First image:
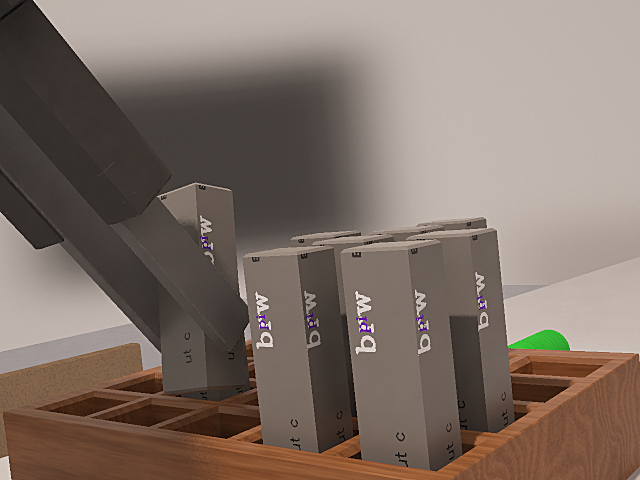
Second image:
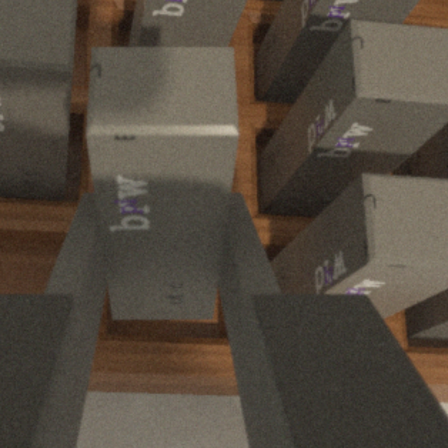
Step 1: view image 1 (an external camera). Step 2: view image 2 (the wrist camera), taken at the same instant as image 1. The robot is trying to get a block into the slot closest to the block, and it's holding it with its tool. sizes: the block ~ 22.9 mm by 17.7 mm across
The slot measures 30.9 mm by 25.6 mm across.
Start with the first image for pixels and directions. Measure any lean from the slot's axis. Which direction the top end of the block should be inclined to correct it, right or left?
It should be inclined to the left.

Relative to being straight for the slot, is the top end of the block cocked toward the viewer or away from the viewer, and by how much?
Away from the viewer, 14°

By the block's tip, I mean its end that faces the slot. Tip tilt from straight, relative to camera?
14° toward the camera.

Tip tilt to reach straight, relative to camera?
14° away from the camera.

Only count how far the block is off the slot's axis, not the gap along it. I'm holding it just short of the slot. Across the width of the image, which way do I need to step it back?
To the right.

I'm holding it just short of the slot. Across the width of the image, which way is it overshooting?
To the left.
